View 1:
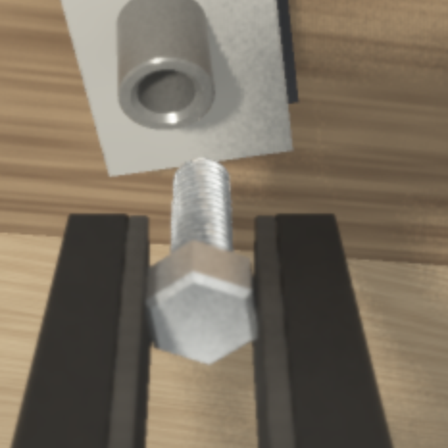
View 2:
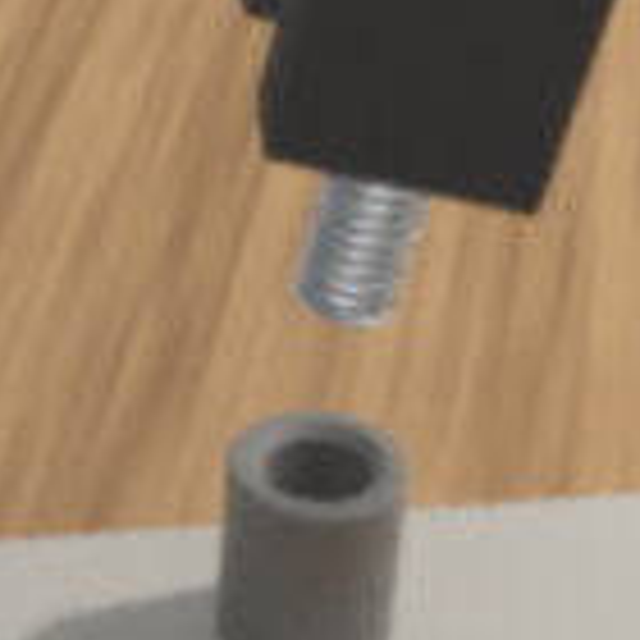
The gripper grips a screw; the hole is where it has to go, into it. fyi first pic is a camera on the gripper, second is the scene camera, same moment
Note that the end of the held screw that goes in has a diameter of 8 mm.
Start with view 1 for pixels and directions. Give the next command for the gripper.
Swing the screw's back end 3 deg to the right and 12 deg further from the camera, pivoting on its tip. Shift the screw 4.0 mm to the left. Then slide it straight in.
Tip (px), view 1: (201, 180)
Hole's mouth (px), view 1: (166, 96)
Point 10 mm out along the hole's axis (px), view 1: (169, 143)
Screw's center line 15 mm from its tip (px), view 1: (201, 248)
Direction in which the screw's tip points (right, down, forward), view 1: [0.00, -0.53, 0.85]
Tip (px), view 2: (340, 302)
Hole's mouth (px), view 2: (318, 460)
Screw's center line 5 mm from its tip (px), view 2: (359, 243)
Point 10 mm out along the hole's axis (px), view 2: (328, 354)
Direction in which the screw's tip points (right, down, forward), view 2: [-0.29, 0.83, 0.47]
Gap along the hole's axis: 17.4 mm
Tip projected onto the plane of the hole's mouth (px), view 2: (323, 491)
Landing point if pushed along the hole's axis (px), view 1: (193, 95)

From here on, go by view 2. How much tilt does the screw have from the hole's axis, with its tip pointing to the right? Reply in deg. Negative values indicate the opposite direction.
-11
